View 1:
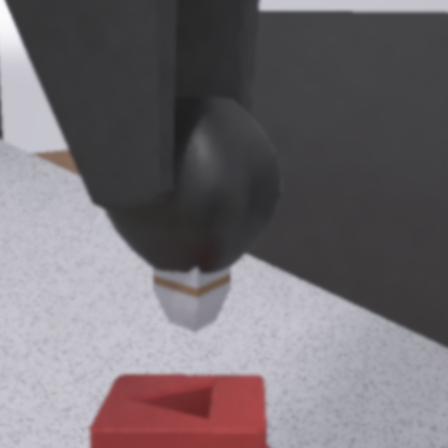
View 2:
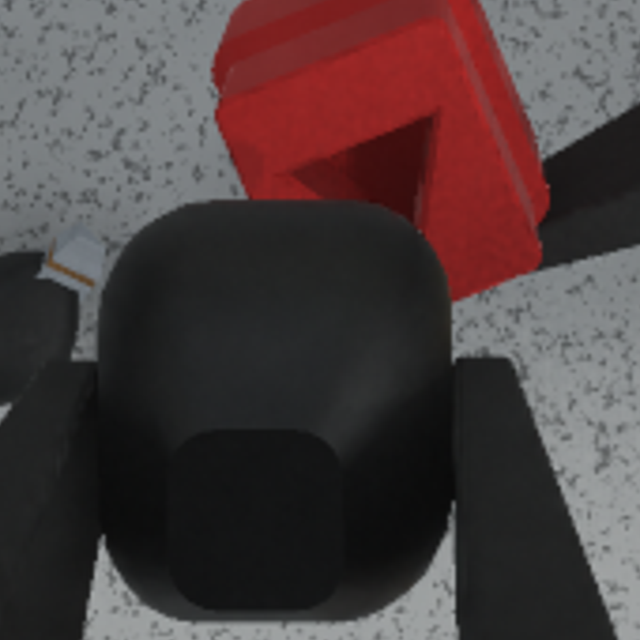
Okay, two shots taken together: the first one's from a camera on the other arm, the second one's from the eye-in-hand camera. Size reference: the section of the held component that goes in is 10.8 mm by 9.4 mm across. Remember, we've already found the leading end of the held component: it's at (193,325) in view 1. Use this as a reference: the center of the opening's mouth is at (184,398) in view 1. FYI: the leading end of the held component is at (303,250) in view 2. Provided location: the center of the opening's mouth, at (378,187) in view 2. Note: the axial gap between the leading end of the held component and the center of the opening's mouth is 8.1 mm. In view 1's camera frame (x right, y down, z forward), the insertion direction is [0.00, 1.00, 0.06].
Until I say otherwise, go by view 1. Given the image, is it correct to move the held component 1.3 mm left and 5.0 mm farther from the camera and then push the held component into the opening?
Not yet. That move goes the wrong way. Roll the held component 21.9° counterclockwise, as seen from its rear end. Move the held component 1.3 mm left and 5.0 mm closer to the camera. Then slide it straight in.
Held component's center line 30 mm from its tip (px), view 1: (193,101)
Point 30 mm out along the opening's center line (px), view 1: (183,164)
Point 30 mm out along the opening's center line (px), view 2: (367,404)
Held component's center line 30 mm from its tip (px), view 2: (256,516)
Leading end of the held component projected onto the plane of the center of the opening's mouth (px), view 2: (311,202)
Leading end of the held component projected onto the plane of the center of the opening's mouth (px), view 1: (193,384)
